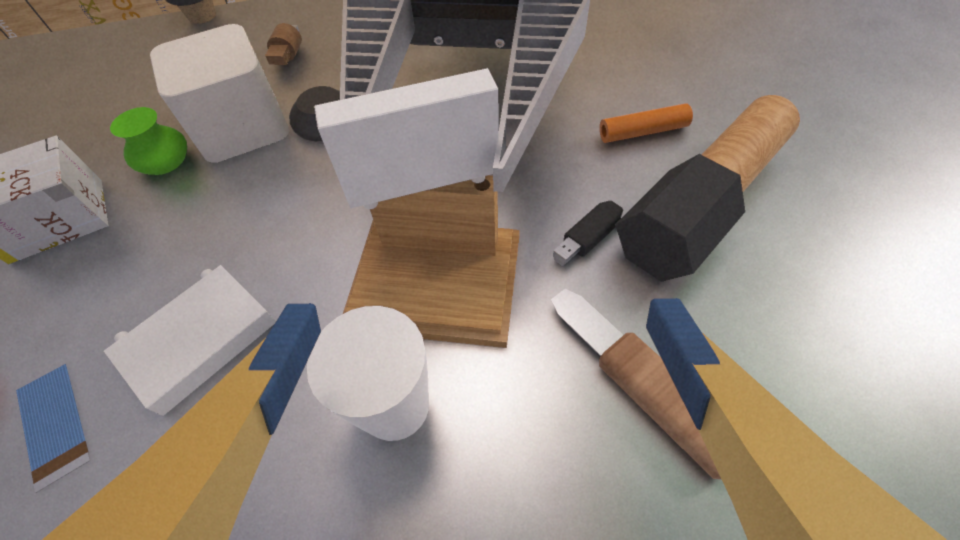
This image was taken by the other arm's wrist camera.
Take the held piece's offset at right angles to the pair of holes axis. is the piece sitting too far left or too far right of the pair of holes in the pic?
too far left
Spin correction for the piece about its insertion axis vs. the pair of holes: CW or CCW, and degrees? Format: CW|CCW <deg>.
CW 24
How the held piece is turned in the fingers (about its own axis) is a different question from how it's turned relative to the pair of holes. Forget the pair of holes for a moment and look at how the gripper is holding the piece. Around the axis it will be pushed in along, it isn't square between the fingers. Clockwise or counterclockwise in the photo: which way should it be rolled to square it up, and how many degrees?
clockwise, 24 degrees
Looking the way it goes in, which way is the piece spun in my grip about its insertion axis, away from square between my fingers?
Counterclockwise
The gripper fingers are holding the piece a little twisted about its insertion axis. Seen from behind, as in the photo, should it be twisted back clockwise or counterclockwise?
Clockwise
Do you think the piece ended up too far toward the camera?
Yes
